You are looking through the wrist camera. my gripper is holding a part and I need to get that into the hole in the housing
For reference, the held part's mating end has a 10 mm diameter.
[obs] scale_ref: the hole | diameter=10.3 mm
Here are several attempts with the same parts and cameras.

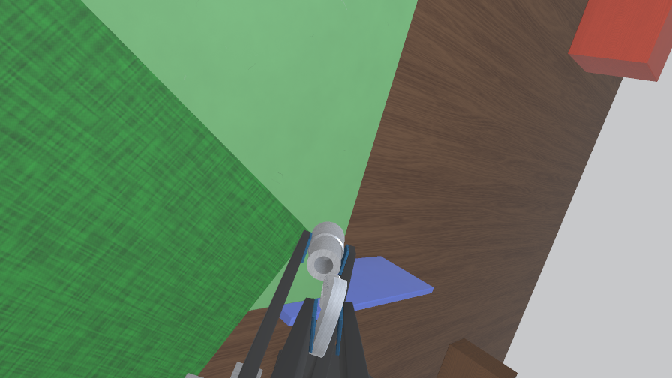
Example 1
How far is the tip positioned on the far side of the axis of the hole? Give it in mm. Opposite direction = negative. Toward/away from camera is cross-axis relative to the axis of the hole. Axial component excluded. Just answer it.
7.2
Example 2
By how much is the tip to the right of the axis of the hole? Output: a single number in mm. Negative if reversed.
5.9

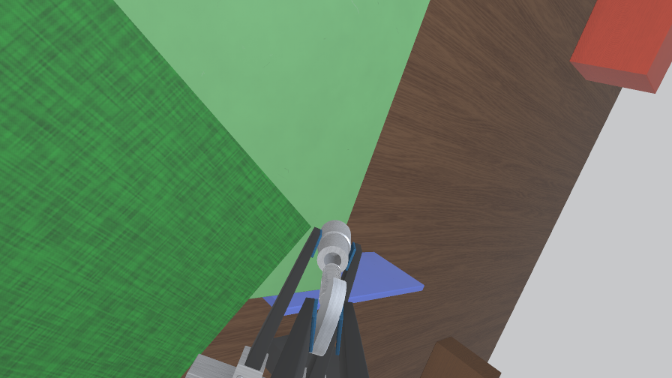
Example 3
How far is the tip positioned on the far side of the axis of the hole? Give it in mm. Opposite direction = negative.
-4.4
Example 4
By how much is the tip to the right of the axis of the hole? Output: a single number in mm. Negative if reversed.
0.3

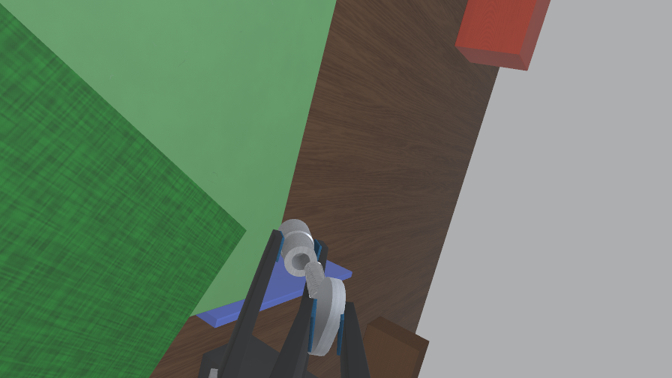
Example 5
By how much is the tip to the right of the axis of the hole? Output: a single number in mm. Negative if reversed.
5.3

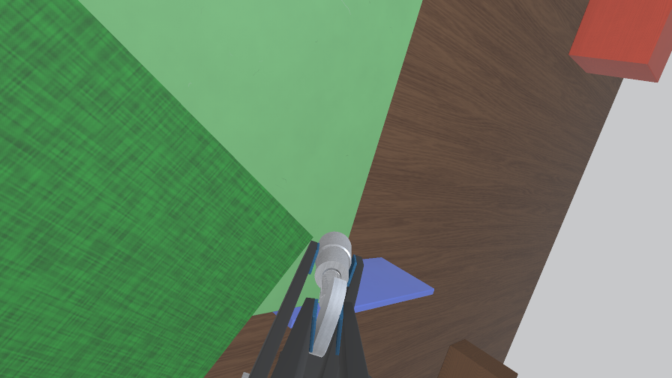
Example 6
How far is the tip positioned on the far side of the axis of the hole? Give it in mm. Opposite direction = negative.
0.0
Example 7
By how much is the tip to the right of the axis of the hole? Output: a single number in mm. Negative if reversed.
0.0

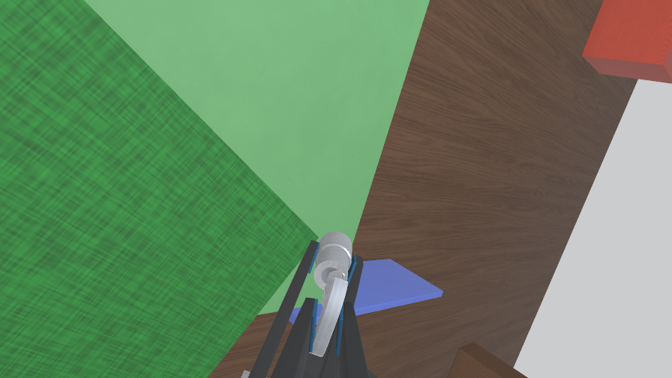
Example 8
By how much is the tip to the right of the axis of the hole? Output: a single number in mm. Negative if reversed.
3.4

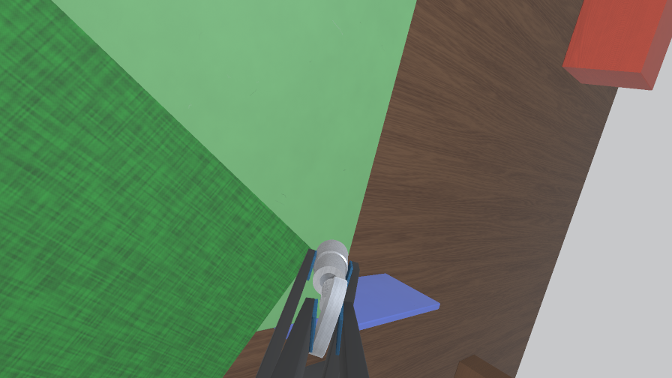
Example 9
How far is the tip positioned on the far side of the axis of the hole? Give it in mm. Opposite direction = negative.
-1.3
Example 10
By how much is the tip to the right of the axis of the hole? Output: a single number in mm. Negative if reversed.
1.9

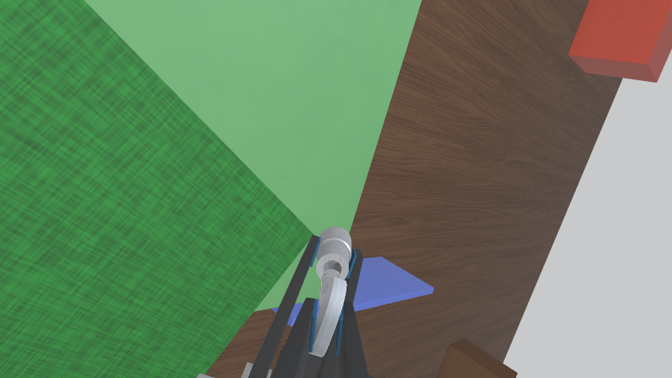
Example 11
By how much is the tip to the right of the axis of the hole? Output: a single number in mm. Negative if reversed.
-0.1

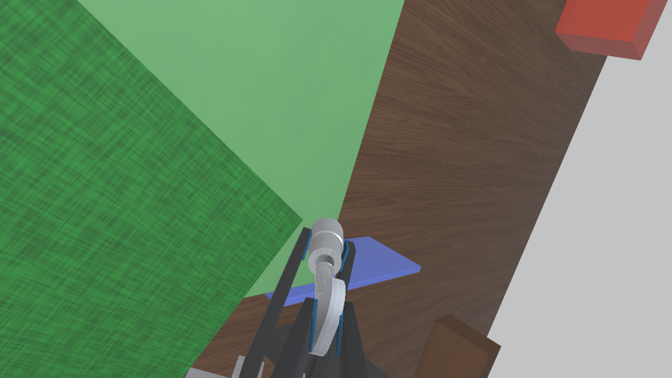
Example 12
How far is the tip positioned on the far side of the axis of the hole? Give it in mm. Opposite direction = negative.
0.1
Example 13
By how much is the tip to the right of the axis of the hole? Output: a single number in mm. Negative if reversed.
0.0
